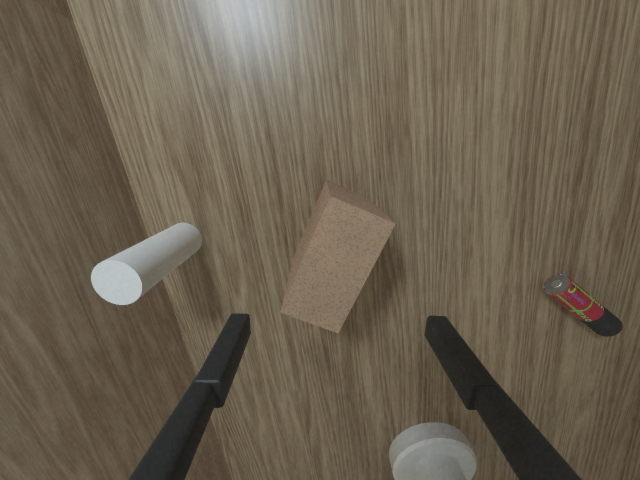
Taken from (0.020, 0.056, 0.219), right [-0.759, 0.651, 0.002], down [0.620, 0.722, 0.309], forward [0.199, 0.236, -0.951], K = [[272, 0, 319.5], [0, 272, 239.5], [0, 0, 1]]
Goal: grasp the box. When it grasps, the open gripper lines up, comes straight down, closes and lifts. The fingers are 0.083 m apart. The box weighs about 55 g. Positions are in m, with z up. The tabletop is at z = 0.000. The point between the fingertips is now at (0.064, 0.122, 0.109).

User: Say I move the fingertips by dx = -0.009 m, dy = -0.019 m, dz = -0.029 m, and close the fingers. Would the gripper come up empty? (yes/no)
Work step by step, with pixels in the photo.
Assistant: Open fingertips: (249, 262) and (400, 264)
Their height above the table: 0.080 m
Way in: clear.
The fingers overlap it by 0.004 m from their tips.
Width at the pads: 0.043 m
Once gripped, the pads press on it about 15° from head-on.
Weight: about 55 g
Center of mass: (331, 245), 0.003 m horizontally from the middle of where it's gripped
The pads can hold that.
Answer: no
